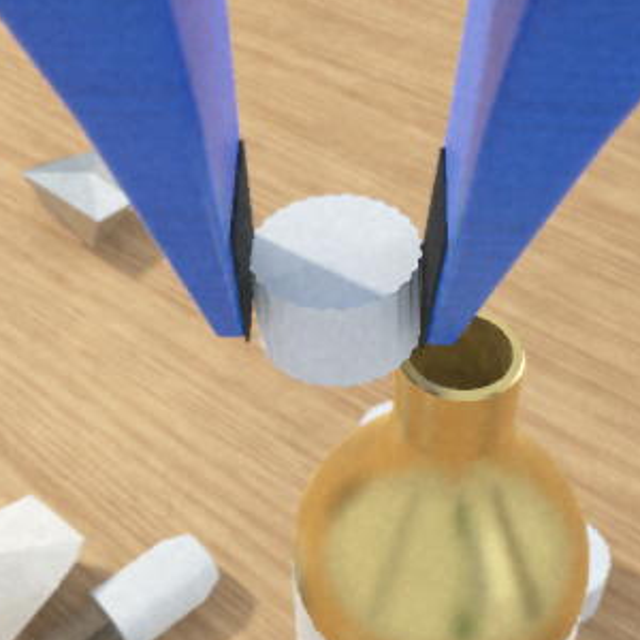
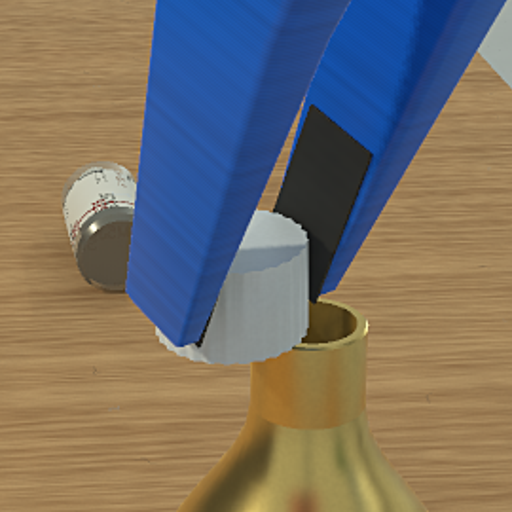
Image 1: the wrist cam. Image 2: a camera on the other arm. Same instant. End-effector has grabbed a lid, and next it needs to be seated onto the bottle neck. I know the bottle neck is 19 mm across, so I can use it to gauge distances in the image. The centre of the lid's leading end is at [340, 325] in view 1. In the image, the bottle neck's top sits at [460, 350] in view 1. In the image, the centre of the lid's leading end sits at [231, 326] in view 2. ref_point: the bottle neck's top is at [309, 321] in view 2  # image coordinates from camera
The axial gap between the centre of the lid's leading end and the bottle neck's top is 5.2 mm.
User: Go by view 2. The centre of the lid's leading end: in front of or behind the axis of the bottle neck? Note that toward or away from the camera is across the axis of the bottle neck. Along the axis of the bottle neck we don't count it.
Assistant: in front

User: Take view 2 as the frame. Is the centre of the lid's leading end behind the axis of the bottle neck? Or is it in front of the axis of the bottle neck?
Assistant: in front

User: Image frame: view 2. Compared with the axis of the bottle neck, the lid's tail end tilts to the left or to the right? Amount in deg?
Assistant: 1 deg left

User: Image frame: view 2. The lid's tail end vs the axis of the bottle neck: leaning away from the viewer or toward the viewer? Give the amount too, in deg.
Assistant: 2 deg toward

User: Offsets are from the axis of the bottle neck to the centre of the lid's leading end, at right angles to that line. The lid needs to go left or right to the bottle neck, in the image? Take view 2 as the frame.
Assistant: Right

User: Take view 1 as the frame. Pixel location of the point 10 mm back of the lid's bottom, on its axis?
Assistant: [336, 274]

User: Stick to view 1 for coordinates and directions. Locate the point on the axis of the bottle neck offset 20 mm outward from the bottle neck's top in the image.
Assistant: [470, 247]

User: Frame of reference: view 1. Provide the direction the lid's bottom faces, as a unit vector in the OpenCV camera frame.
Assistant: [0.05, 0.74, 0.67]

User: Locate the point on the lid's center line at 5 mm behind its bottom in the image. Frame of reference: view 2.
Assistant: [231, 296]

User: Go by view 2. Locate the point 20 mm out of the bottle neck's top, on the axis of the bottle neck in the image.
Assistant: [312, 206]

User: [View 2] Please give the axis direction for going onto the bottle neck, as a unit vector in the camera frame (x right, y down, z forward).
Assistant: [-0.01, 0.96, 0.28]

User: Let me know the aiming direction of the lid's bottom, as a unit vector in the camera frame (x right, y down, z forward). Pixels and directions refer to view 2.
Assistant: [0.01, 0.95, 0.32]

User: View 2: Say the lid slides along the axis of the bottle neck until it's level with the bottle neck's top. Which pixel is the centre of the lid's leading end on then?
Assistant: [231, 356]

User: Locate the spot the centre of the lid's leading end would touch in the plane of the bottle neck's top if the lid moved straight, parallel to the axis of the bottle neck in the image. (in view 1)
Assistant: [340, 350]
